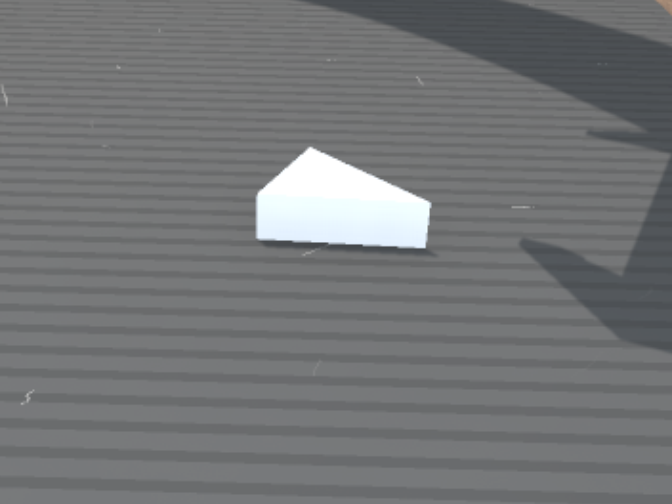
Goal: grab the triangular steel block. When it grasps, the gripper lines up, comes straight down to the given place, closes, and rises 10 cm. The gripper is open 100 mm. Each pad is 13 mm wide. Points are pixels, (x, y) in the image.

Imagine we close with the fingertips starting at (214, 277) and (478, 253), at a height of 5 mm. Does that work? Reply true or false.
false
